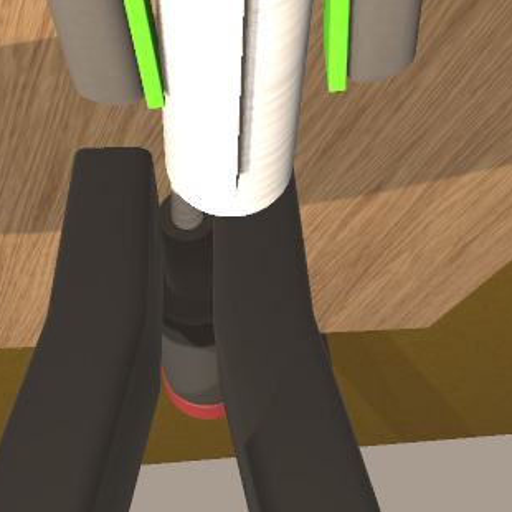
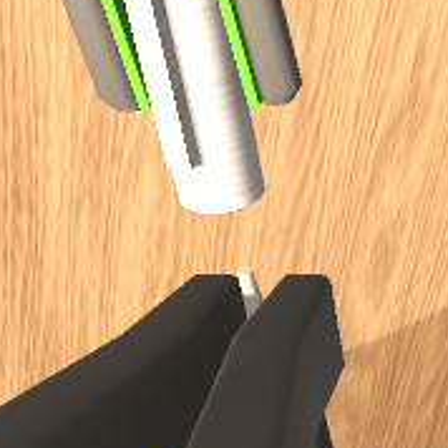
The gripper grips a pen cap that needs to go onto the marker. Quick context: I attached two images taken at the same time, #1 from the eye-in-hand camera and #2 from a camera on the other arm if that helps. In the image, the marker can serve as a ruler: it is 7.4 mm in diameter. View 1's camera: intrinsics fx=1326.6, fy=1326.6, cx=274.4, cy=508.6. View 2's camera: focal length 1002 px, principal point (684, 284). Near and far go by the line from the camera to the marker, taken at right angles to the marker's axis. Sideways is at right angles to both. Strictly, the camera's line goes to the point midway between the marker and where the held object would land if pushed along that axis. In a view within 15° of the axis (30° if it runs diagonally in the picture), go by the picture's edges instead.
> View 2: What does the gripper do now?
Tilt the pen cap's rear end 3 deg left, pivoting on its leading end. Shift the pen cap 12.7 mm to the far side. Then push it straight on.
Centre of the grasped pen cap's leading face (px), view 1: (229, 160)
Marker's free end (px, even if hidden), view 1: (181, 166)
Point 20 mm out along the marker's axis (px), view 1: (166, 59)
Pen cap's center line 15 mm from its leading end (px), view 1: (232, 62)
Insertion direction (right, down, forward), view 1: [0.00, 0.25, 0.97]
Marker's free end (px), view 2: (245, 271)
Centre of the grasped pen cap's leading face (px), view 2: (223, 194)
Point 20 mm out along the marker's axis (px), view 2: (215, 165)
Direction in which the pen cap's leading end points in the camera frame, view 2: [-0.06, 0.83, 0.56]
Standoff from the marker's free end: 21.2 mm
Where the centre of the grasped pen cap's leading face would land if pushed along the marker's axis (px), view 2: (256, 311)
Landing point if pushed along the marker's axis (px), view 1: (235, 262)
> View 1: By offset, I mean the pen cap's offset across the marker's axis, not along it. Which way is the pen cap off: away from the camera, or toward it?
toward
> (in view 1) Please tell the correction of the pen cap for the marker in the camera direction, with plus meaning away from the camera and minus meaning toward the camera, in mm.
+11.7 mm
